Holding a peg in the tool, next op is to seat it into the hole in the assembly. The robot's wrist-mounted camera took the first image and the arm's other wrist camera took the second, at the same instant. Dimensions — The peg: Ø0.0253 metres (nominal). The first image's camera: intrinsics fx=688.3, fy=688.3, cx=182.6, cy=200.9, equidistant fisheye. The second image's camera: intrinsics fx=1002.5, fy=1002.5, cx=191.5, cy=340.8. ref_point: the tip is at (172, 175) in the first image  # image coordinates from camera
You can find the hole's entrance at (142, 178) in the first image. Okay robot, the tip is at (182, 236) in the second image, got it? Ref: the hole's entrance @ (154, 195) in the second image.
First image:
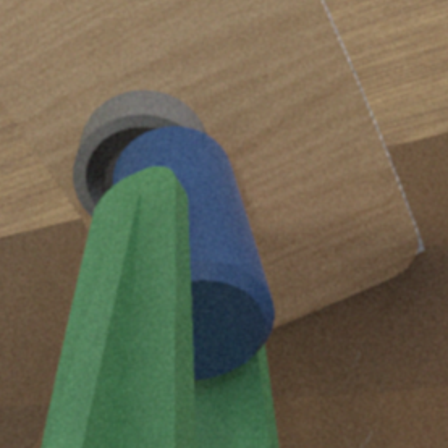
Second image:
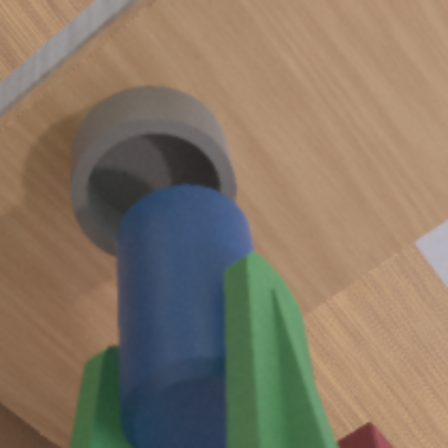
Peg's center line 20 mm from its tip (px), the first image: (180, 228)
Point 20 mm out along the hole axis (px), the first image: (138, 227)
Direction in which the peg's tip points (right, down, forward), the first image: [-0.09, -0.53, 0.84]
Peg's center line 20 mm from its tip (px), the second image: (190, 304)
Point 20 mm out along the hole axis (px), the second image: (160, 252)
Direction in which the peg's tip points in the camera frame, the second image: [-0.07, -0.67, 0.74]
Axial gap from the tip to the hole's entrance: 5.5 mm
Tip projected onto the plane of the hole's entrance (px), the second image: (180, 221)
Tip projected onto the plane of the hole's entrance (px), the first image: (172, 163)

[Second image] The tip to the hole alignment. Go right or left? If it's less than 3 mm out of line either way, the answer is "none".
Left

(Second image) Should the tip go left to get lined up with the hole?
Yes

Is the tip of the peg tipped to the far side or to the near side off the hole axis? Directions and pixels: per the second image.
Near side

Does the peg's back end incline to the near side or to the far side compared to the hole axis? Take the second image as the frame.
Far side

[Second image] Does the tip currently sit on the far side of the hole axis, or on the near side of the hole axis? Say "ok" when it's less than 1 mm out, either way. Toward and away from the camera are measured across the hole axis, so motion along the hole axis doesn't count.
Far side

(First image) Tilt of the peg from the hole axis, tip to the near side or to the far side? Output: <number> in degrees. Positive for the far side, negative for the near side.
-1

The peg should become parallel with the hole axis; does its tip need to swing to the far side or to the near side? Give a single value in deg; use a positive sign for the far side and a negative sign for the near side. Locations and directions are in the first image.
1
